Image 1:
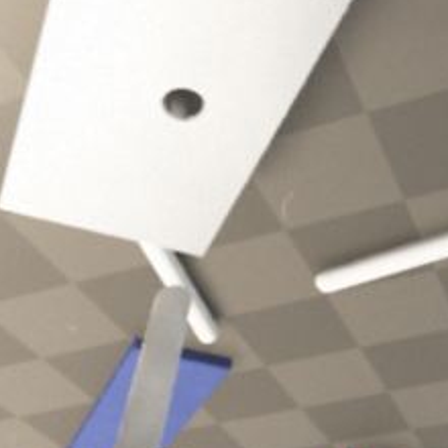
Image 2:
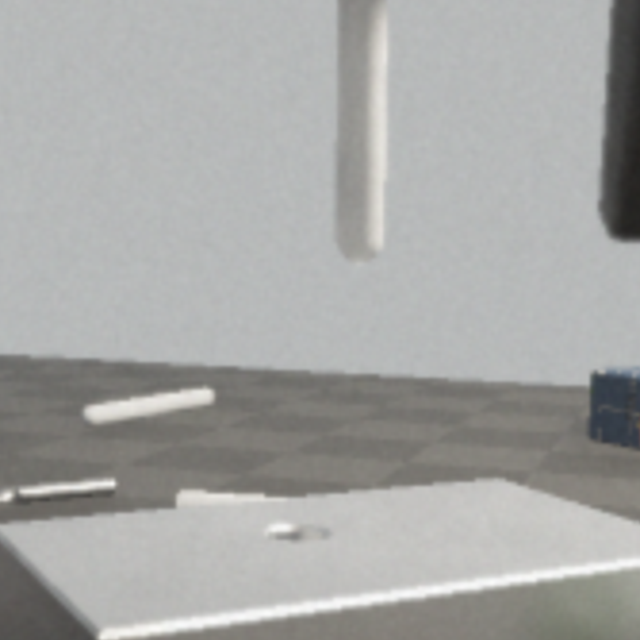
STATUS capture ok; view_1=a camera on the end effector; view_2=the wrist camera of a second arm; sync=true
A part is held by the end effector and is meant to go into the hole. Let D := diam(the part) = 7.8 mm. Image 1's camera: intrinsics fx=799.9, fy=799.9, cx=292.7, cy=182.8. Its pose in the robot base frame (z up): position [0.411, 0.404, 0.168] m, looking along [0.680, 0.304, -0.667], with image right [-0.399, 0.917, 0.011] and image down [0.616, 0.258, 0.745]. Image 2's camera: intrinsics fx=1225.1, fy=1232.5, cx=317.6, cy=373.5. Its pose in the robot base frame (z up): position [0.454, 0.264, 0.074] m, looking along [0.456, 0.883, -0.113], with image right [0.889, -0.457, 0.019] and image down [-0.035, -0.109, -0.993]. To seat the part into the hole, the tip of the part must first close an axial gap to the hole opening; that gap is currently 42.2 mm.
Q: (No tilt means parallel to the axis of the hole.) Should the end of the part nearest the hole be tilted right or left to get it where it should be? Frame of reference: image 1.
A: left
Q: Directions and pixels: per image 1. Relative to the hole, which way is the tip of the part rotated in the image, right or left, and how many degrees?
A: Right, 6.3 degrees
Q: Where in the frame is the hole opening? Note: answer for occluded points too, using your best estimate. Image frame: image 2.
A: (297, 532)
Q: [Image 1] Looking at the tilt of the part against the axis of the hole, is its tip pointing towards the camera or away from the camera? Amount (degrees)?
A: away, 6.7°
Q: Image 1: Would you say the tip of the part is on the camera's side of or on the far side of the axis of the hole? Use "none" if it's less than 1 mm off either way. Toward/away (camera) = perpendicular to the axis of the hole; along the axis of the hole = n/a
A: far side
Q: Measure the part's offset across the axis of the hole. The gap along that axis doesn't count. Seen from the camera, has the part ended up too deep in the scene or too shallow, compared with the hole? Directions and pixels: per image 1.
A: Too deep
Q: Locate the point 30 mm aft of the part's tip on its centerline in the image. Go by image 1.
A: (147, 408)
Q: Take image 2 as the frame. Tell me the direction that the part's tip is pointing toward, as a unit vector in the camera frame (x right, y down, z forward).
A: [0.00, 0.96, 0.27]
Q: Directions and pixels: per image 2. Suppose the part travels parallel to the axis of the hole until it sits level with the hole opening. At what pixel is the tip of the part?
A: (353, 516)
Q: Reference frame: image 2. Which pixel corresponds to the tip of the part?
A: (359, 262)
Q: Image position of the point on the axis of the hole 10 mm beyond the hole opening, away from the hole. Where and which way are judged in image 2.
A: (298, 469)
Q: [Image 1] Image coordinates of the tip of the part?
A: (176, 288)
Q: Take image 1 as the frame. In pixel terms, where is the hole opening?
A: (183, 104)
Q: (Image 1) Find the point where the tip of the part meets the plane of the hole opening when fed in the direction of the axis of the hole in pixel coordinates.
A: (191, 149)
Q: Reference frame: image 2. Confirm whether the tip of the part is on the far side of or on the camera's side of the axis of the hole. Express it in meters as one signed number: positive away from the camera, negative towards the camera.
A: 0.0120
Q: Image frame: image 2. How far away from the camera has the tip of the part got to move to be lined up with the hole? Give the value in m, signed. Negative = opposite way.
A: -0.0120
